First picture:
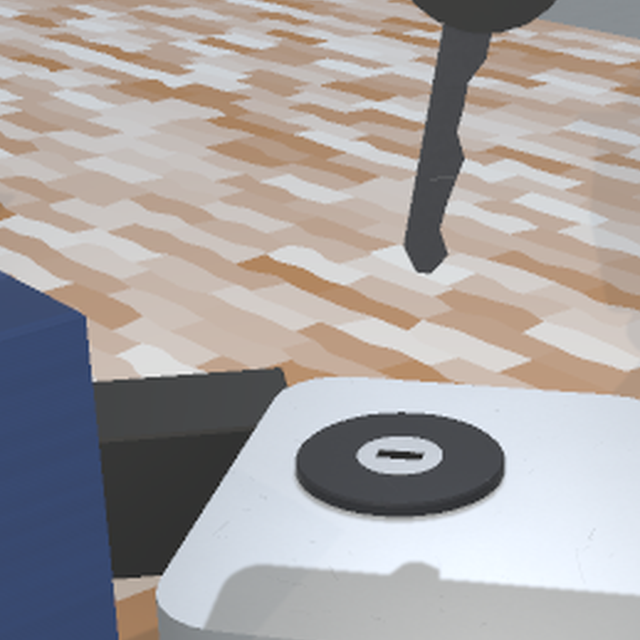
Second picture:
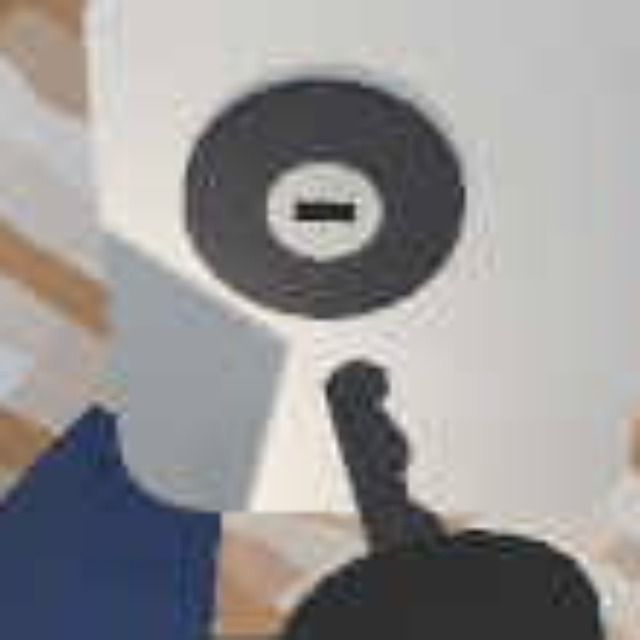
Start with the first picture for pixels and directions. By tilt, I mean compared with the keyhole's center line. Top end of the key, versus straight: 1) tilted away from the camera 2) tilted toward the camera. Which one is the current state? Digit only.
1
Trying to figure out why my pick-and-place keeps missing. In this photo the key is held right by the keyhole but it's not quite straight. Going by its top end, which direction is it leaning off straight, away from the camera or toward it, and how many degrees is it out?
Away from the camera, 11°
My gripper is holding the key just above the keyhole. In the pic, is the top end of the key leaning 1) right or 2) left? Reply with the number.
1
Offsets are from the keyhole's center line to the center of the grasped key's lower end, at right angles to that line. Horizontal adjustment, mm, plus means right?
-3.3 mm
